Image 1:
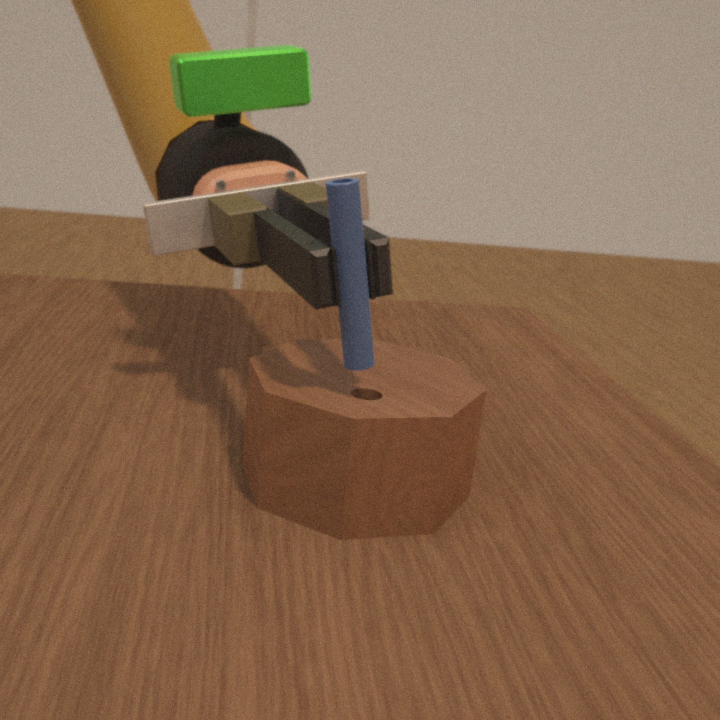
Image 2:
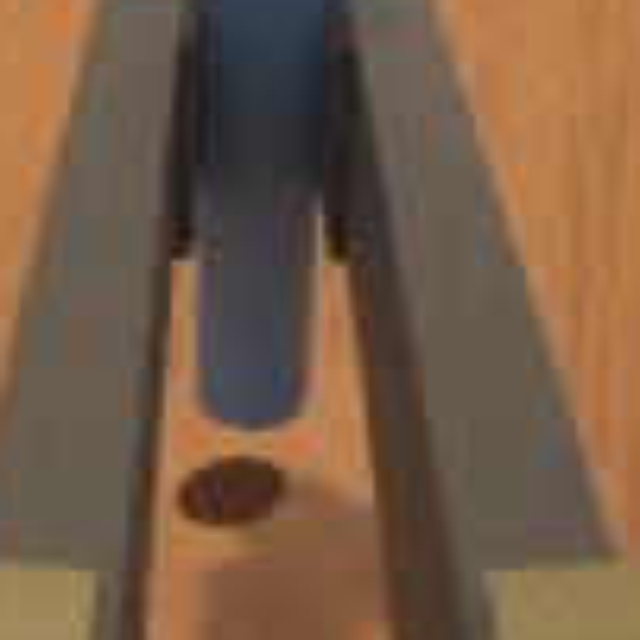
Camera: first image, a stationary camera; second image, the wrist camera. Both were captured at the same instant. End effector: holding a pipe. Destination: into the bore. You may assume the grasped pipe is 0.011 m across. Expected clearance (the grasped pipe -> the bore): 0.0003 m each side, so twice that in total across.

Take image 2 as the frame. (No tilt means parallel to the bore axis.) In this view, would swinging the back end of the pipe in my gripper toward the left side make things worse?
No

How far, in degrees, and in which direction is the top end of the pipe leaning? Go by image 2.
11.3° to the right

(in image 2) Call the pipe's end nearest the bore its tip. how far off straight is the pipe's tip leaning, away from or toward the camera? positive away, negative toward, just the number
+1.7°
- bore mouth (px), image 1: (366, 394)
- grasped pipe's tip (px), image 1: (359, 364)
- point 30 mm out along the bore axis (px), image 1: (375, 314)
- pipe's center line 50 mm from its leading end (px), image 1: (346, 226)
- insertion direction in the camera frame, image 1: [-0.10, 0.94, 0.32]
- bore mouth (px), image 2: (232, 491)
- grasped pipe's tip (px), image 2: (251, 397)
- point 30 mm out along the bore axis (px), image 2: (174, 248)
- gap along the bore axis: 11.6 mm
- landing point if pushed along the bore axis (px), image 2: (271, 485)
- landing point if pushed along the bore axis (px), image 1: (356, 394)
